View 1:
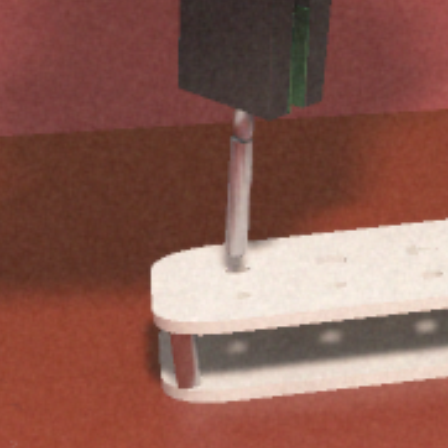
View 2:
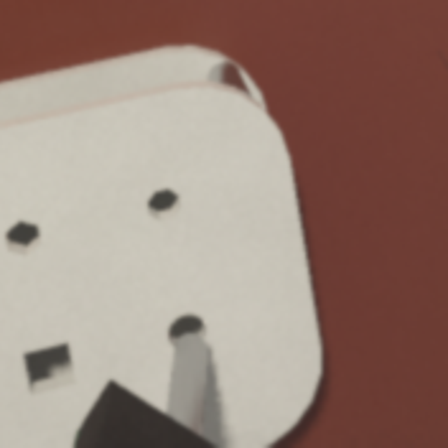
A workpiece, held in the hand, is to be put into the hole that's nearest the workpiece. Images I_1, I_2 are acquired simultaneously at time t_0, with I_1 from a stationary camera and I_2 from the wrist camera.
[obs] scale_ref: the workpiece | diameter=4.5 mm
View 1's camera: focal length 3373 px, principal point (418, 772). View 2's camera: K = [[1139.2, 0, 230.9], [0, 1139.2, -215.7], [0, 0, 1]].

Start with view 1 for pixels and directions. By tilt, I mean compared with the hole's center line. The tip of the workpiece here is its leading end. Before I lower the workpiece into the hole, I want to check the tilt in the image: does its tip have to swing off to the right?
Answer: Yes

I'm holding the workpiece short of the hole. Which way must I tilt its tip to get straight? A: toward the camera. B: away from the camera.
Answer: A

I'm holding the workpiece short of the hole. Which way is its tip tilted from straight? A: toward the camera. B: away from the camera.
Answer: B
